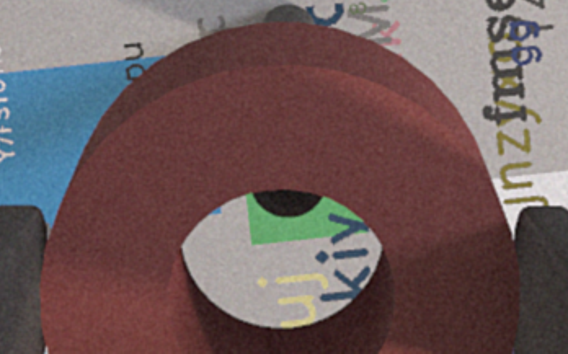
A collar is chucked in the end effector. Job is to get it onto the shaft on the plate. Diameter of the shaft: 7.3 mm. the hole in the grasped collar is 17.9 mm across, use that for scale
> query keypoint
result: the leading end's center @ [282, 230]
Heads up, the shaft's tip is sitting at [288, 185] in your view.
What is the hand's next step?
It's lined up and straight, so push it straight on.

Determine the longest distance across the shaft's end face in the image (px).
46 px

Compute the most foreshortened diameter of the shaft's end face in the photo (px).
44 px

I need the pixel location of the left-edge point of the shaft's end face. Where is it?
[265, 185]

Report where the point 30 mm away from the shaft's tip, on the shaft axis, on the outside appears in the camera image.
[288, 317]

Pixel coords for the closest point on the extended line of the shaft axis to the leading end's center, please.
[288, 212]

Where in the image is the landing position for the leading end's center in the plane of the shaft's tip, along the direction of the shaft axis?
[282, 202]
